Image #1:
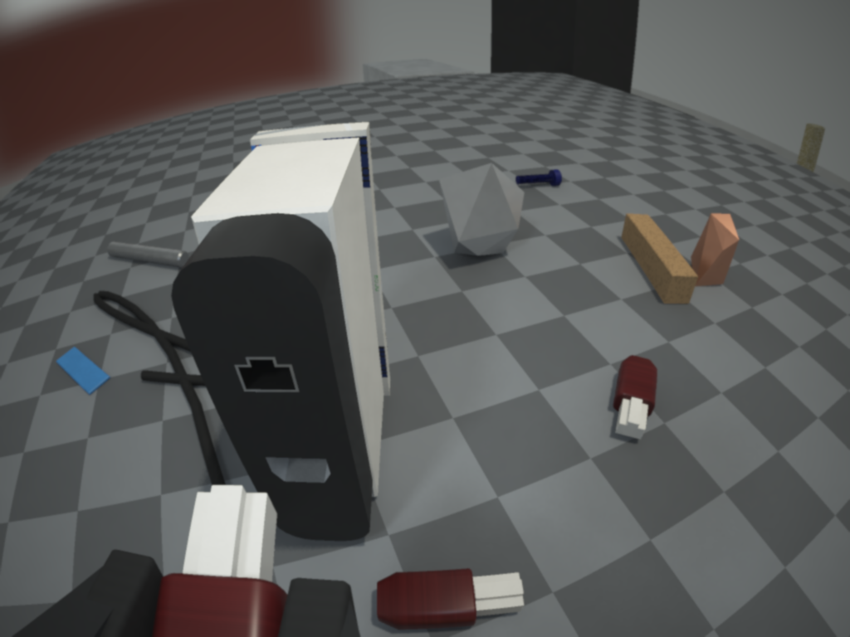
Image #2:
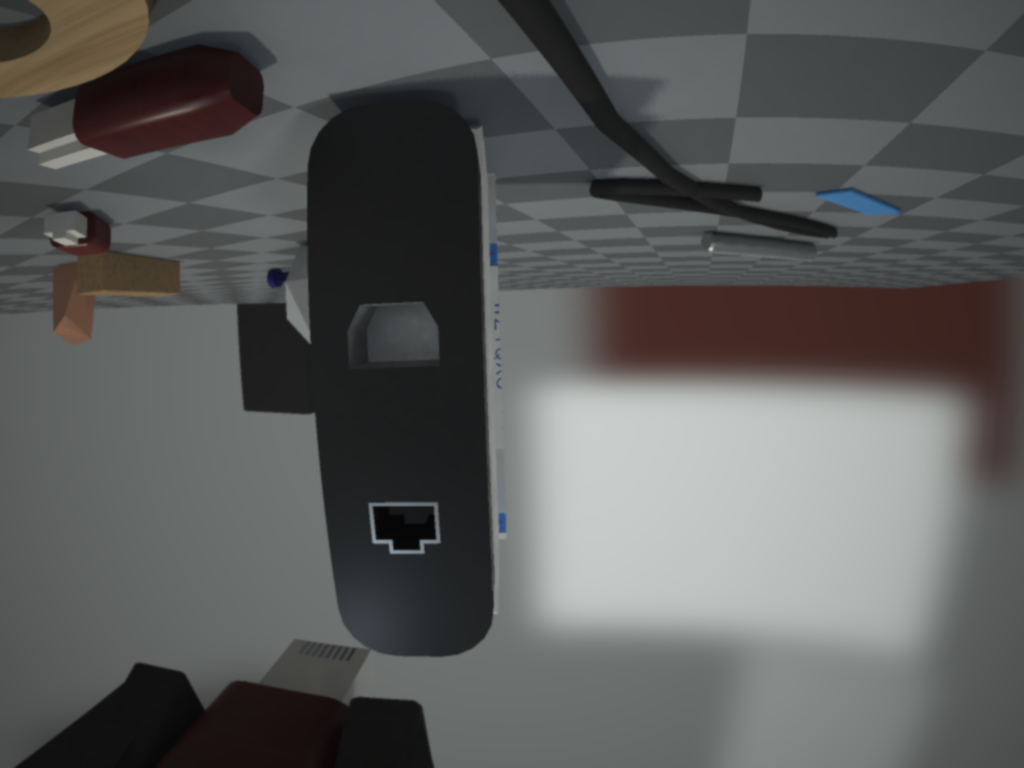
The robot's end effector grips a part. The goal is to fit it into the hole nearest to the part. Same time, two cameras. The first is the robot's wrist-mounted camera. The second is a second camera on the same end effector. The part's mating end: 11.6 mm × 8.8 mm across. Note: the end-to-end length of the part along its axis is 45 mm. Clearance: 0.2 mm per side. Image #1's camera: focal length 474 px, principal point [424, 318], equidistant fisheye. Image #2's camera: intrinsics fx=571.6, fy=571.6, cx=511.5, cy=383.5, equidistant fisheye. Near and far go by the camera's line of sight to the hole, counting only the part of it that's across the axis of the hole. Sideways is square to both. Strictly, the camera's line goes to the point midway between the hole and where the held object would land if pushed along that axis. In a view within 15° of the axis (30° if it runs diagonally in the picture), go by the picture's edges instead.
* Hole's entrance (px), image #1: [266, 378]

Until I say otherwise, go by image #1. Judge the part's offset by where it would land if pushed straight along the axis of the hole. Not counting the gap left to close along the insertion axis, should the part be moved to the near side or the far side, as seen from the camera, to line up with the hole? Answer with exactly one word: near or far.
far
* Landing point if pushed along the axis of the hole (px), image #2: [382, 560]

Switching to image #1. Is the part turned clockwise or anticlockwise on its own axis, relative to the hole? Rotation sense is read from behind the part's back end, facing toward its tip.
Clockwise

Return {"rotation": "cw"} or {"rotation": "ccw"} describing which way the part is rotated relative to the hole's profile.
{"rotation": "cw"}
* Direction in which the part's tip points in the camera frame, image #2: [0.07, -0.10, 0.99]
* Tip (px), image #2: [335, 662]
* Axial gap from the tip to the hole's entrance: 36.5 mm
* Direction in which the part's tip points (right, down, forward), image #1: [-0.10, -0.62, 0.78]
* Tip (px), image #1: [237, 502]
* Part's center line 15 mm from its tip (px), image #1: [226, 589]
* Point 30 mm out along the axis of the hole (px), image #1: [233, 492]
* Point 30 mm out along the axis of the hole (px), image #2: [372, 595]
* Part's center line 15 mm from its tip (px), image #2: [295, 725]
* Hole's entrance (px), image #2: [404, 523]
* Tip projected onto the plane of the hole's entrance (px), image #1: [280, 351]
